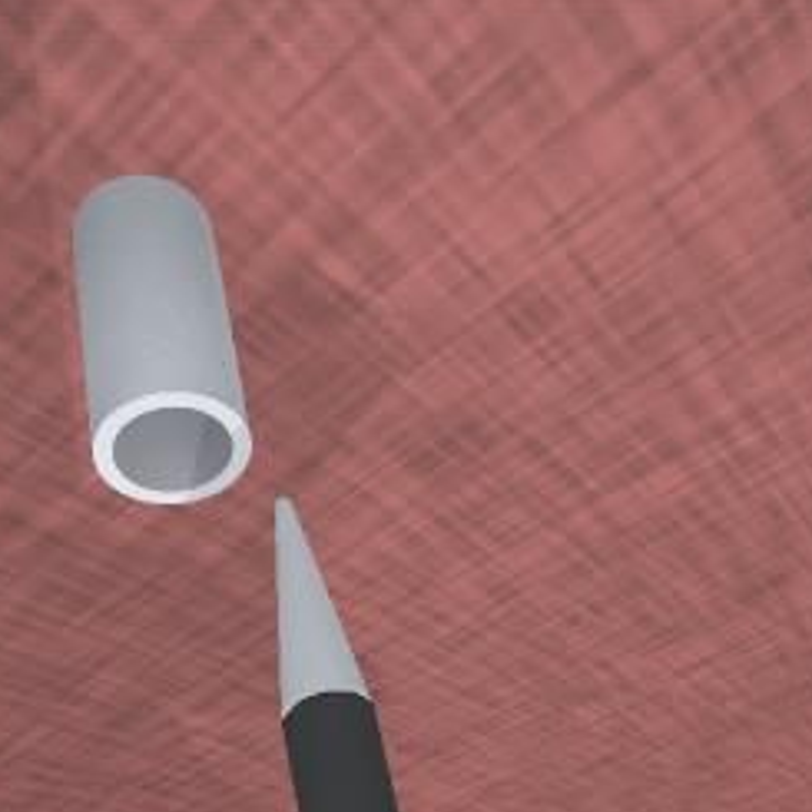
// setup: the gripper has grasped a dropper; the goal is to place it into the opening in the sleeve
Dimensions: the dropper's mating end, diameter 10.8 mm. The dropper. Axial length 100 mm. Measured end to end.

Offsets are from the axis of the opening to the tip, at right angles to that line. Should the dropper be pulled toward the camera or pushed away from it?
pulled
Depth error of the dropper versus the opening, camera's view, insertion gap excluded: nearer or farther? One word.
farther
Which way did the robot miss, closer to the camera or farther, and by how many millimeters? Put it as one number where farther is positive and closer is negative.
+3 mm
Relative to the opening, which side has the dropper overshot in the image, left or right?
Right
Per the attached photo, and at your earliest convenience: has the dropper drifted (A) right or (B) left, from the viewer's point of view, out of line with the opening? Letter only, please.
A
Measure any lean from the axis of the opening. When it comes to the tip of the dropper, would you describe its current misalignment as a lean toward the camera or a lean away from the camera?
Toward
